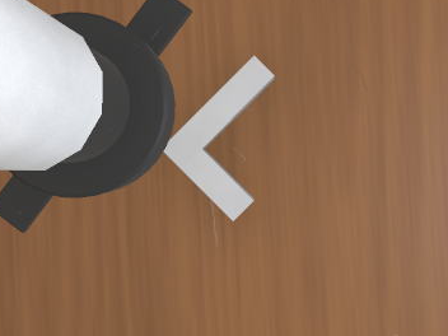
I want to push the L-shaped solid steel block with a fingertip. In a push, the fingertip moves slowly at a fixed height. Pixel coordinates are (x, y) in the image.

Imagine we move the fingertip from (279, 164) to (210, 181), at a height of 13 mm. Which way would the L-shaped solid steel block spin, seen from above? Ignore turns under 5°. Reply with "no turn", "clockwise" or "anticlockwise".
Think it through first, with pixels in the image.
In the image, it goes mostly left.
The center of mass is at (218, 138).
The push's line passes below the center of mass.
Pushing left, below the center of mass, turns it clockwise.
Answer: clockwise
